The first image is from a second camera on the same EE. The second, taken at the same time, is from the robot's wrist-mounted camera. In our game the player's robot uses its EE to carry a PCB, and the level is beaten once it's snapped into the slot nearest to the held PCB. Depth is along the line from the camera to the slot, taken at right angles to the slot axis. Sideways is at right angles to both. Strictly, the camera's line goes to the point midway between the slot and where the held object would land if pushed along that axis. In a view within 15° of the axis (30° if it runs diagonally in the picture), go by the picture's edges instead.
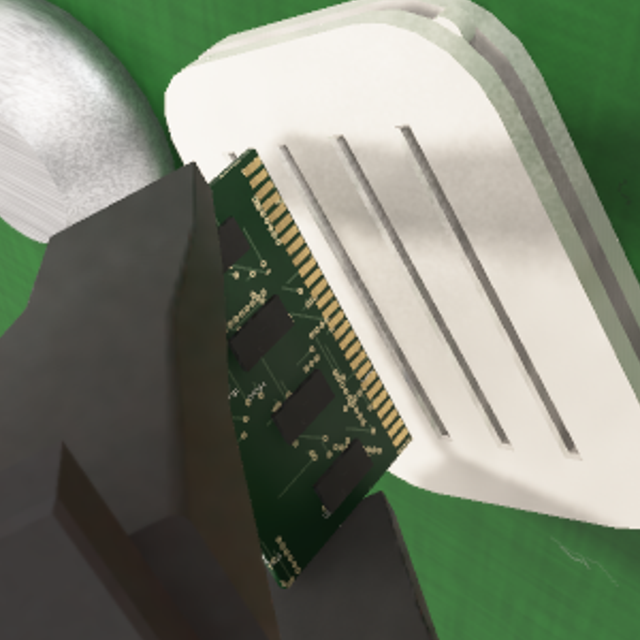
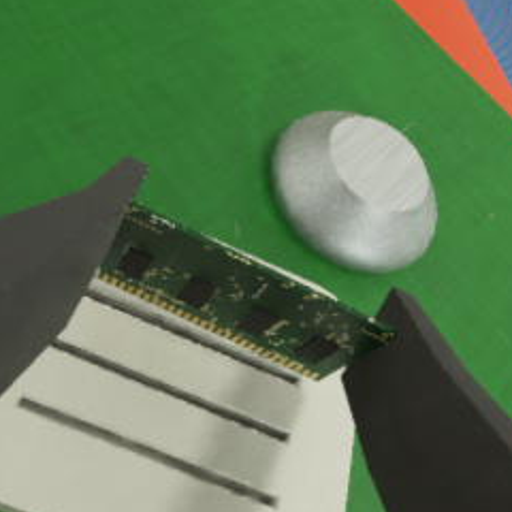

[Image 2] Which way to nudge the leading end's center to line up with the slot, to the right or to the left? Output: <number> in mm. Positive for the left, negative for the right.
3

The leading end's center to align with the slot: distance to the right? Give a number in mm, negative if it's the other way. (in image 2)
-3

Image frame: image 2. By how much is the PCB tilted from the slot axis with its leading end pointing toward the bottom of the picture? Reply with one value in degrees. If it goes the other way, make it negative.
-2.2
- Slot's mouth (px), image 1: [366, 300]
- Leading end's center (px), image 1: [335, 301]
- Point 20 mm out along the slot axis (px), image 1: [285, 382]
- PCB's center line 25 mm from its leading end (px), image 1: [234, 406]
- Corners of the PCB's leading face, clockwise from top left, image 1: [250, 152], [257, 151], [411, 434], [404, 433]
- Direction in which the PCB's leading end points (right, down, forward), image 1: [0.63, -0.61, 0.48]
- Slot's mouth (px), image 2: [189, 334]
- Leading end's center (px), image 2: [208, 327]
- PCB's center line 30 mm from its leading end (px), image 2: [258, 277]
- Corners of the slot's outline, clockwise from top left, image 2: [78, 282], [298, 376], [296, 384], [74, 290]
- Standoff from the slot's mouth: 4 mm
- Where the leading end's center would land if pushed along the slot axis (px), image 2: [203, 333]
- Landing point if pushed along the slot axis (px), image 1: [351, 284]
